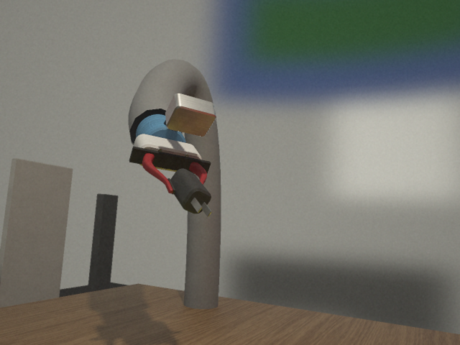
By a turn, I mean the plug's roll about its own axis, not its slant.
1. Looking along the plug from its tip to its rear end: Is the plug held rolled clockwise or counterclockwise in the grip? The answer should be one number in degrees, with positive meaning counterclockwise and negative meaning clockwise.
-18
